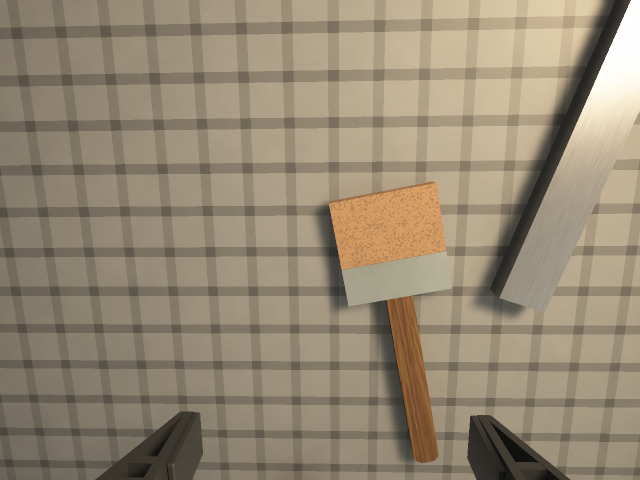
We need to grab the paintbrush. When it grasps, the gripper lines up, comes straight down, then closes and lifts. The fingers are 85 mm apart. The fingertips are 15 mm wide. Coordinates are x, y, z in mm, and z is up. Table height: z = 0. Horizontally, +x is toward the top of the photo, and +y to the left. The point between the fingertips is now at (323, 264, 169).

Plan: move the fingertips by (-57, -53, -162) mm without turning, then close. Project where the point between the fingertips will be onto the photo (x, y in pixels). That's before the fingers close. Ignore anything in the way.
(408, 358)

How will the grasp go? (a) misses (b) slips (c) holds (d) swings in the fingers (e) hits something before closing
c
